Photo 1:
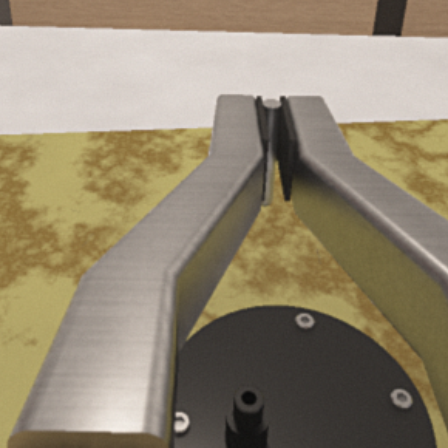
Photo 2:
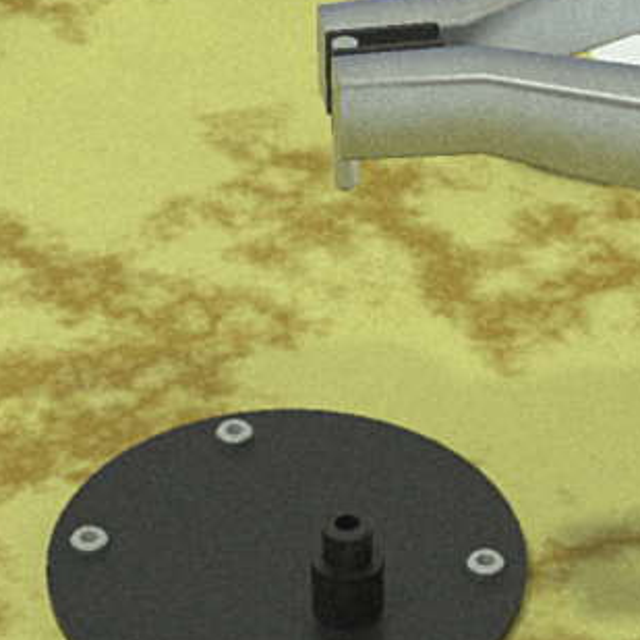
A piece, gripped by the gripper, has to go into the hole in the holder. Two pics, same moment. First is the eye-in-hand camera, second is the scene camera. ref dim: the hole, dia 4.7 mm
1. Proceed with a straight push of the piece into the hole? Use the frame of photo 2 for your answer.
Yes. It's lined up and straight, so slide it straight in.
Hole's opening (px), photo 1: [249, 398]
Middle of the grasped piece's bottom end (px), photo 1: [264, 204]
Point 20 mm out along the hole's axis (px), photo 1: [252, 351]
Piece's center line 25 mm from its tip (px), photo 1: [270, 114]
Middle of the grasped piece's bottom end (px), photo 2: [345, 188]
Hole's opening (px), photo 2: [347, 522]
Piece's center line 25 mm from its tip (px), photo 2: [344, 58]
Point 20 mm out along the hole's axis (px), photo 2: [346, 433]
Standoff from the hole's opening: 71 mm
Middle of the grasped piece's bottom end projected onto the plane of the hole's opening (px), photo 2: [347, 522]
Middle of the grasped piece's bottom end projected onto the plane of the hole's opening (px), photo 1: [249, 398]
